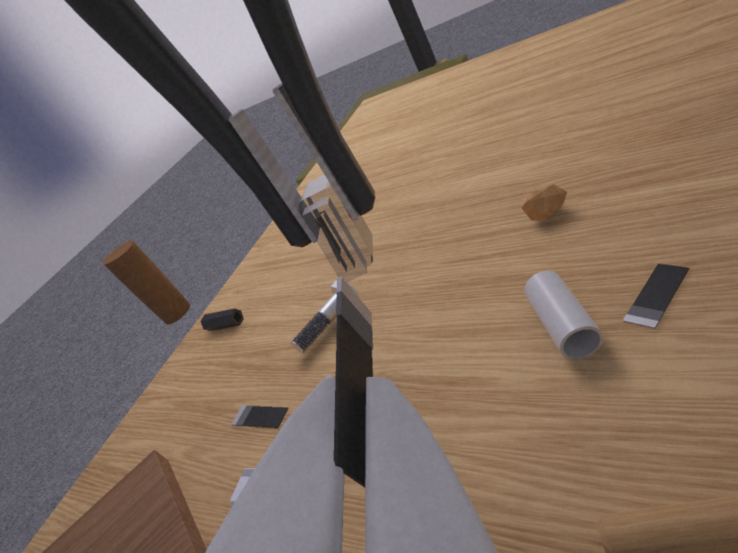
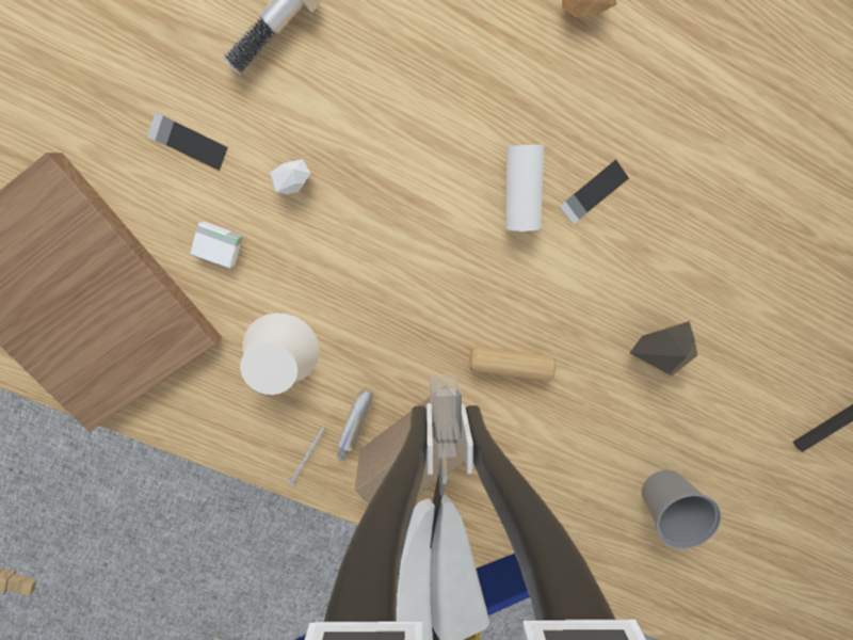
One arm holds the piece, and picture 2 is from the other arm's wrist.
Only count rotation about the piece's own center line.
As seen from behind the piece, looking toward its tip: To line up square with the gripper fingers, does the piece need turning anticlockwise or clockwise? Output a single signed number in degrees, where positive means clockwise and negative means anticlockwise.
27
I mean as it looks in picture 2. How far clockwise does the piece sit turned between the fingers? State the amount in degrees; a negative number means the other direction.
27
